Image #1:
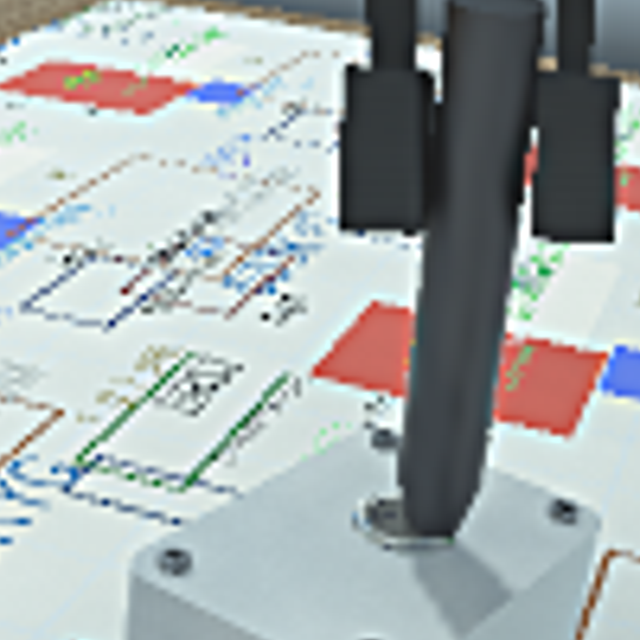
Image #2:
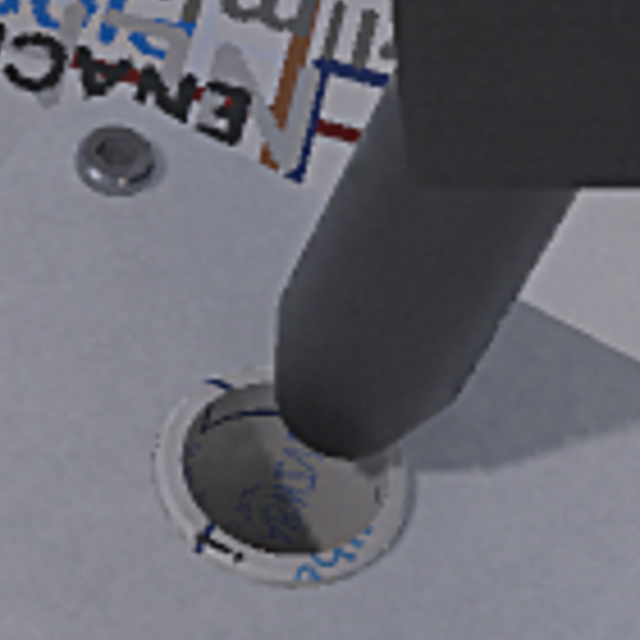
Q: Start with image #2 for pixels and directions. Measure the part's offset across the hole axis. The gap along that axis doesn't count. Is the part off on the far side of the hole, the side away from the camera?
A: Yes
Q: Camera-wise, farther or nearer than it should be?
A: Farther
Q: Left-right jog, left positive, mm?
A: 1.7 mm
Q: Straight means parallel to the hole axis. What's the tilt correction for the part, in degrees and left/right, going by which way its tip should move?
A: 6° right
